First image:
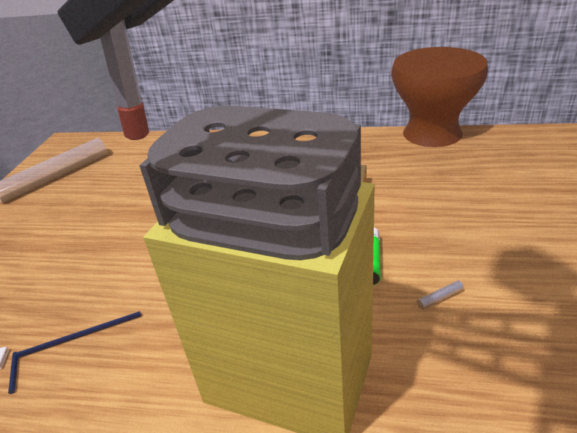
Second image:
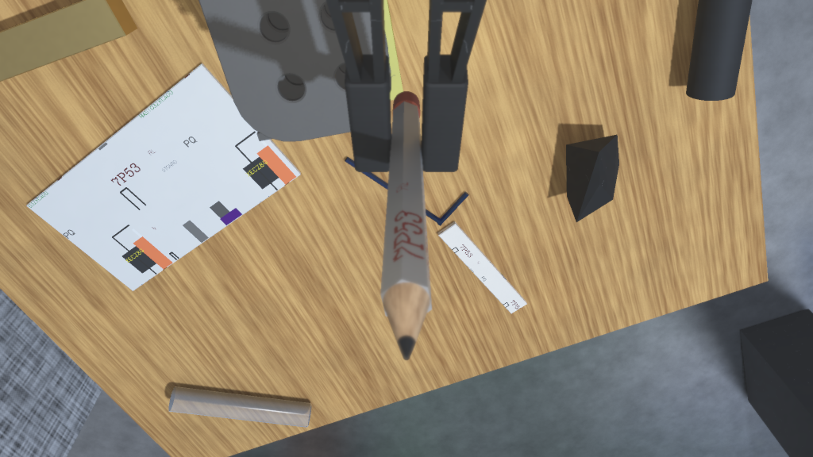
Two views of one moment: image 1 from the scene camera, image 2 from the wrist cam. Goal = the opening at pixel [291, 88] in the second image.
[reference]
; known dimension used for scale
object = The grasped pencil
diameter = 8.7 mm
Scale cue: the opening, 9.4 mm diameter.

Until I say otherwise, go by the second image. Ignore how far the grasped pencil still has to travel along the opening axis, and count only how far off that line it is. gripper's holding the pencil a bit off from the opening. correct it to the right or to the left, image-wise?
to the left

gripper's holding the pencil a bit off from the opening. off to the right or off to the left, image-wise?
to the right

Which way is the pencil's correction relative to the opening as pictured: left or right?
Left

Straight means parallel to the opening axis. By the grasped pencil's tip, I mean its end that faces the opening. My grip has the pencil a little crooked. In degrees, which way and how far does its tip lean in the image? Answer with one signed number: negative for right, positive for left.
-4°

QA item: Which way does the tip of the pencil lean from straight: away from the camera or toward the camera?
The tip leans 2° away from the camera.
